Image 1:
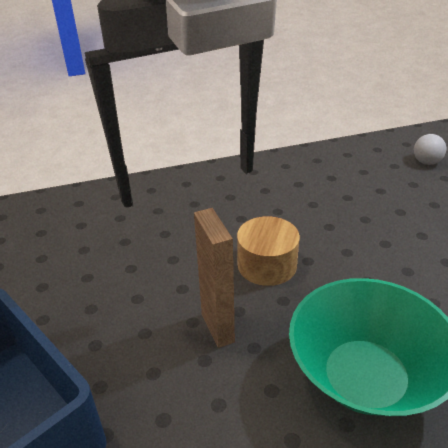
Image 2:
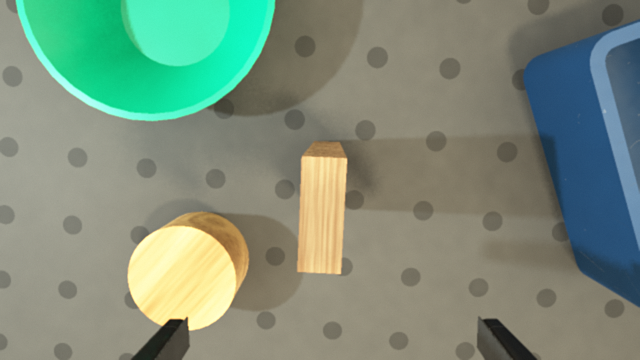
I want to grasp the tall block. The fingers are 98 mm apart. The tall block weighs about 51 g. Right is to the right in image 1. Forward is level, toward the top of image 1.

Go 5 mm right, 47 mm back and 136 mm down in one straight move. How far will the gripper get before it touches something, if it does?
About 138 mm
